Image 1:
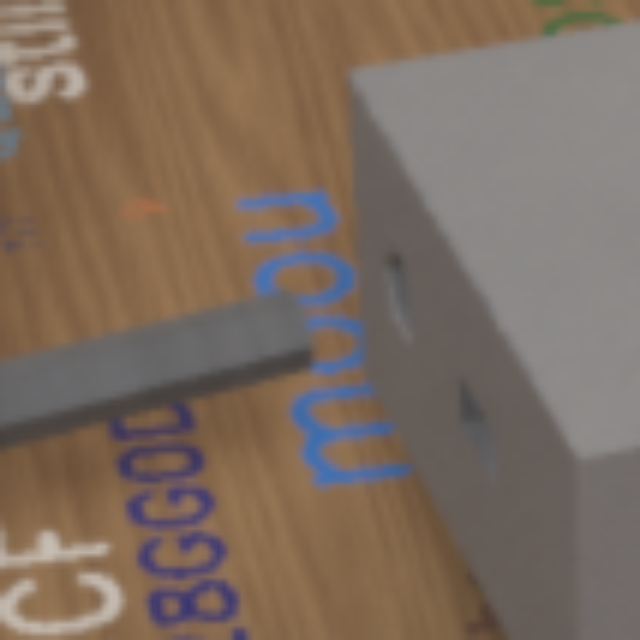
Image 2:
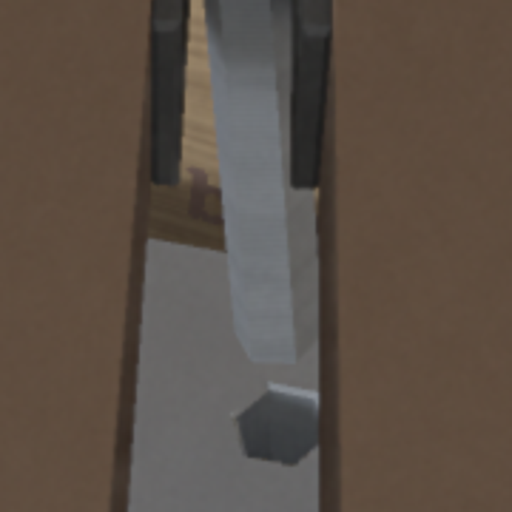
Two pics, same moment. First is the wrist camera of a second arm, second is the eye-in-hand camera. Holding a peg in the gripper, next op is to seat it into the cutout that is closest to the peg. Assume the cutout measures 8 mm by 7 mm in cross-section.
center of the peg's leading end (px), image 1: (301, 329)
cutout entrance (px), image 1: (399, 293)
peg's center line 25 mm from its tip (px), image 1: (38, 396)
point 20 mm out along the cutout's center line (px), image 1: (189, 333)
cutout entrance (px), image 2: (281, 423)
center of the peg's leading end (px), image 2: (278, 333)
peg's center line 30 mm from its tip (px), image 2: (256, 50)
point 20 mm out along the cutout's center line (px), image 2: (277, 261)
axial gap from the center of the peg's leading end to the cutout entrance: 10 mm
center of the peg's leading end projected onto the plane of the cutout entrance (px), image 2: (280, 409)
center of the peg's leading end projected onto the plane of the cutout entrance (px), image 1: (401, 309)
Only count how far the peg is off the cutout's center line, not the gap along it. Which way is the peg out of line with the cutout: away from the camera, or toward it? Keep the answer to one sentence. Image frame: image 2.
It is out of line away from the camera.
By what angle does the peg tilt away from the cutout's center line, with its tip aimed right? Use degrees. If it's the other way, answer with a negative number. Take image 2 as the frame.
2
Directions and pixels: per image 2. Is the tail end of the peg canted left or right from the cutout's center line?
left
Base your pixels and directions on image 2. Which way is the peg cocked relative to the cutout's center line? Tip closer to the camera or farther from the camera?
closer
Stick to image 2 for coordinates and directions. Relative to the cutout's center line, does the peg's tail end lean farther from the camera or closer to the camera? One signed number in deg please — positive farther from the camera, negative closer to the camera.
3
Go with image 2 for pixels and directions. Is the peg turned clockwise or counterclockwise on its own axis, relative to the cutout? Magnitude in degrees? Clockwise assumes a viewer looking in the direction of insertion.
counterclockwise, 8°
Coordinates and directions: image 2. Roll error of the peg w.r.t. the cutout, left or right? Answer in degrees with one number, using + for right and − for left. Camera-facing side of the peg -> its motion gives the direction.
8
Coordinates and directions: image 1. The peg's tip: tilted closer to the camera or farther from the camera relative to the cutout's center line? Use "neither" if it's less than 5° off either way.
neither
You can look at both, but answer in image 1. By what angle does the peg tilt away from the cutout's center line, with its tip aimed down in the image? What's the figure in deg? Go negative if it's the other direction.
-3
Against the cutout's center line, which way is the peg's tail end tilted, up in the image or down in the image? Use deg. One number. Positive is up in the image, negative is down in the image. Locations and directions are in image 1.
-3
